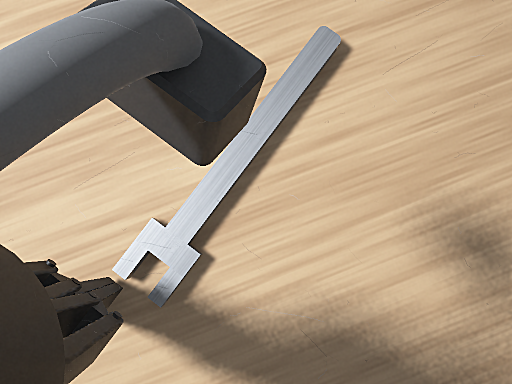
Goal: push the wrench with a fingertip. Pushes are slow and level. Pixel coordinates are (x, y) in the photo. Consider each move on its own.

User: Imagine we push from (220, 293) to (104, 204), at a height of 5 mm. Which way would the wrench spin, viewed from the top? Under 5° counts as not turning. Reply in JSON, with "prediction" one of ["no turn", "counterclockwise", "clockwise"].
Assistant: {"prediction": "clockwise"}

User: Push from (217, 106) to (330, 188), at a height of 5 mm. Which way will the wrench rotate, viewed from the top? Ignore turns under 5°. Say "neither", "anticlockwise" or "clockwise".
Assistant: clockwise

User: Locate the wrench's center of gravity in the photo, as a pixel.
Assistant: (229, 168)

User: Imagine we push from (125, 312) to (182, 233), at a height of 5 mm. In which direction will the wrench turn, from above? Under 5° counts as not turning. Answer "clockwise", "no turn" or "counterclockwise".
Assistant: no turn

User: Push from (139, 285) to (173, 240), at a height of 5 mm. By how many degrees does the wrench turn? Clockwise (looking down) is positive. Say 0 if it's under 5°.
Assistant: 0

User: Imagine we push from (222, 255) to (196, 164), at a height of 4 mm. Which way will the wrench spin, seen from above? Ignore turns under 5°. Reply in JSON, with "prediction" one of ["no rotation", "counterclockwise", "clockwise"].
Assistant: {"prediction": "clockwise"}

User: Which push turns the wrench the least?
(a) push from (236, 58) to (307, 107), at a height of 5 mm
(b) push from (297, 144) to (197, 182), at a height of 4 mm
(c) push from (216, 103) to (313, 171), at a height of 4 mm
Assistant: (b)
